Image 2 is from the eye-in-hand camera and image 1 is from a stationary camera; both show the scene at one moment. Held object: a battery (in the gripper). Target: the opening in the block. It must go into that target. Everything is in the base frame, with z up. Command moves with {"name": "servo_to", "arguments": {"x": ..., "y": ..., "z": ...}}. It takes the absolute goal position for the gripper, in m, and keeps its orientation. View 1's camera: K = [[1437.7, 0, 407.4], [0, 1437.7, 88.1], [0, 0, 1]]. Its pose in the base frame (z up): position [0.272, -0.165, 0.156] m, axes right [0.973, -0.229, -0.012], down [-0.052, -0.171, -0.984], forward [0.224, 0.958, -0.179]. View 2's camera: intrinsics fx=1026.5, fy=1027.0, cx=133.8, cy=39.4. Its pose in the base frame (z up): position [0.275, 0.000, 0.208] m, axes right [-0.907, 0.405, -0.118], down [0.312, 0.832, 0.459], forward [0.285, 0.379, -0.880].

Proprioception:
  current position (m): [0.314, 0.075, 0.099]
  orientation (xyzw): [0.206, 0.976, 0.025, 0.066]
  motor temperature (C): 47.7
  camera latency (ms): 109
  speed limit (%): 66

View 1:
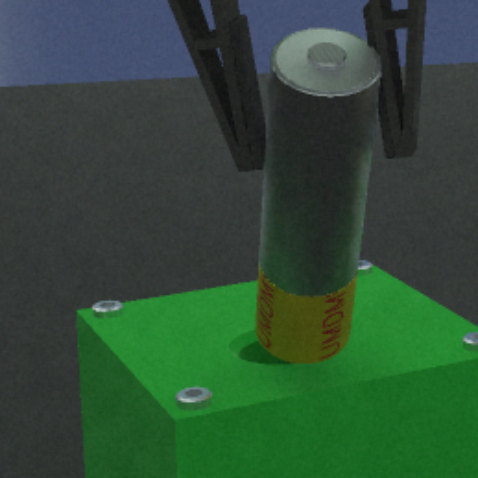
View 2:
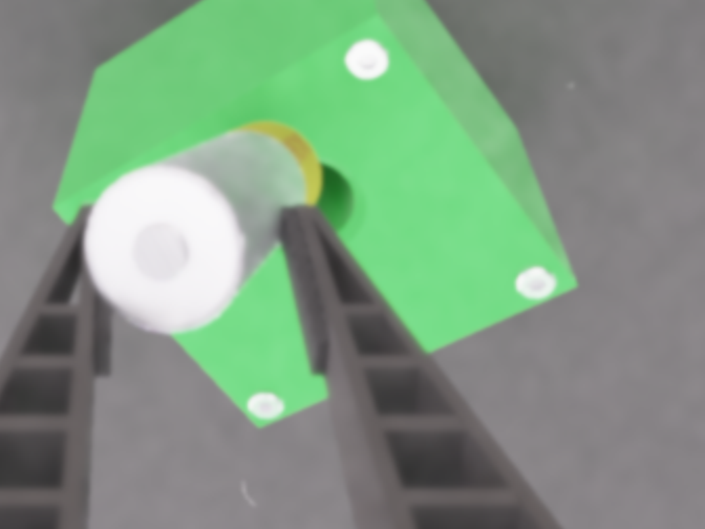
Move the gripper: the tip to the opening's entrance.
{"name": "servo_to", "arguments": {"x": 0.312, "y": 0.089, "z": 0.091}}

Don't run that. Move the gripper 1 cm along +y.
{"name": "servo_to", "arguments": {"x": 0.314, "y": 0.085, "z": 0.099}}
